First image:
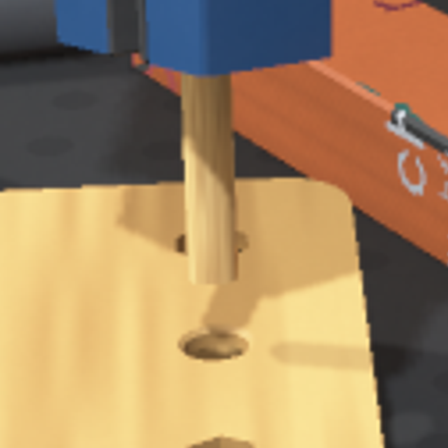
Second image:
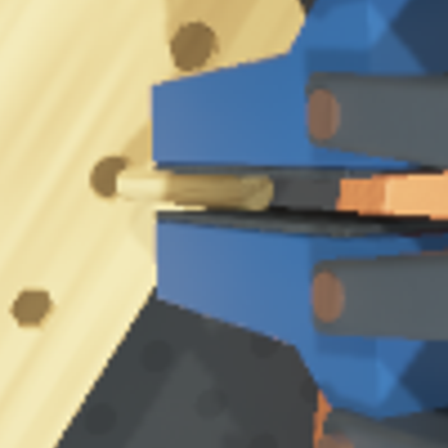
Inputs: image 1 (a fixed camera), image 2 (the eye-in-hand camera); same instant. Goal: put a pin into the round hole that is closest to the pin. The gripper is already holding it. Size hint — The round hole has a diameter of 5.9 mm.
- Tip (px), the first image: (213, 279)
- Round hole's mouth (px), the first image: (216, 342)
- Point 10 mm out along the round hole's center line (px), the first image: (211, 242)
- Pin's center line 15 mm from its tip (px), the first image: (207, 114)
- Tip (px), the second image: (131, 184)
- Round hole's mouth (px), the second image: (113, 178)
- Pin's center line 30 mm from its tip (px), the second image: (254, 190)
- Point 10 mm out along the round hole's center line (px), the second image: (139, 195)
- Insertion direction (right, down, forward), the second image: [-0.37, -0.16, 0.92]
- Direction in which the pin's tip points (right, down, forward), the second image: [-0.49, 0.04, 0.87]
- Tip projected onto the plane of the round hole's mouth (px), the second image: (115, 174)
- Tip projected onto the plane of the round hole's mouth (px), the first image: (216, 339)
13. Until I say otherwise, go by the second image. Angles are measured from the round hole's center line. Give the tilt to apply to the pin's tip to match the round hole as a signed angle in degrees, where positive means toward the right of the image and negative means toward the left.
+8°
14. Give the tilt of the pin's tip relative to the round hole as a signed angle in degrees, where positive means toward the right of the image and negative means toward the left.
-8°
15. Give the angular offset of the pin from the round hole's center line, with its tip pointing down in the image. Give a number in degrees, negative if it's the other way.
11
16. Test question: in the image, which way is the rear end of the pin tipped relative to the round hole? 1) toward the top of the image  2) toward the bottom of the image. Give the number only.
1
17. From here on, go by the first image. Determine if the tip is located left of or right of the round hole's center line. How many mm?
0.0 mm
